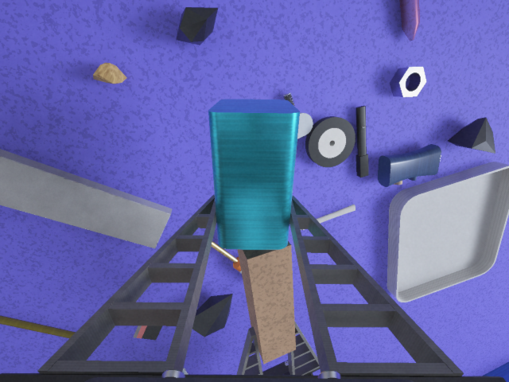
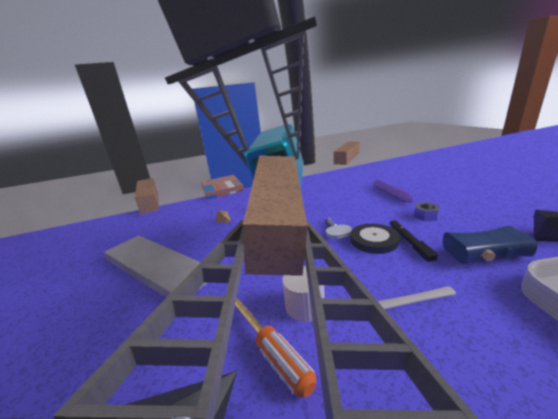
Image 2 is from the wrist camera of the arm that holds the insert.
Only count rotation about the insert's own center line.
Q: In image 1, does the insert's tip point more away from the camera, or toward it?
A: Toward
